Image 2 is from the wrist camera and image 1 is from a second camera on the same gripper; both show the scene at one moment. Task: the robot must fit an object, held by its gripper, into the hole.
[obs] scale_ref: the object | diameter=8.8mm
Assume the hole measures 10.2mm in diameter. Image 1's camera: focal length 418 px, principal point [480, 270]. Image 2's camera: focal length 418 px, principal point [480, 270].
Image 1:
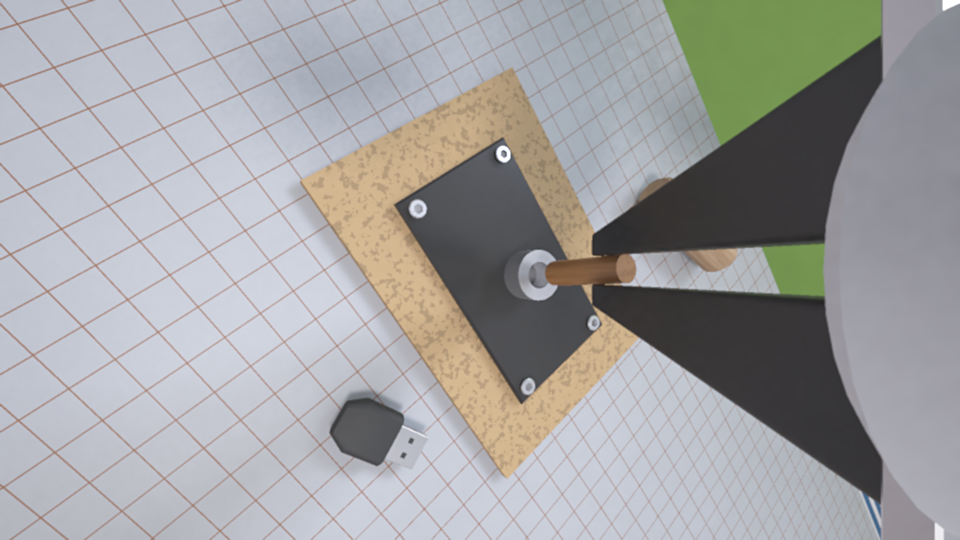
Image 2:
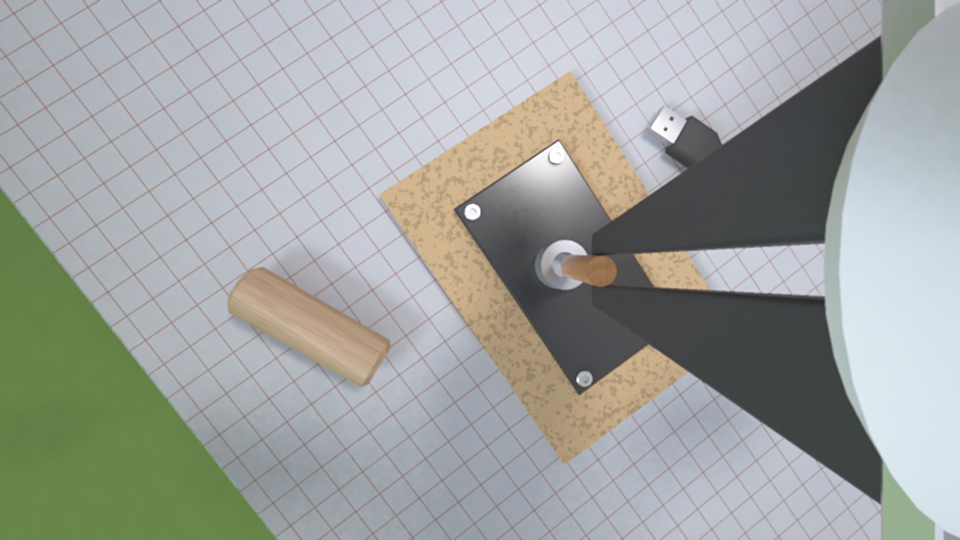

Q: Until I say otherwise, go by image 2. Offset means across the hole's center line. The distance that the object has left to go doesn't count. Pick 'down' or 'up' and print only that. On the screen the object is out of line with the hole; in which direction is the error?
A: down
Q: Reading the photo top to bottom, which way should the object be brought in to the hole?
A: Toward the top
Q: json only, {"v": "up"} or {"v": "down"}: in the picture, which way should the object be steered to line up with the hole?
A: {"v": "up"}
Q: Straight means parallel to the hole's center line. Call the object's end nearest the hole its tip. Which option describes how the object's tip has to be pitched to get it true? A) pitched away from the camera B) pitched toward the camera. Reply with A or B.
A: B
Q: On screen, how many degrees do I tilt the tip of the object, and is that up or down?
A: 3°, down
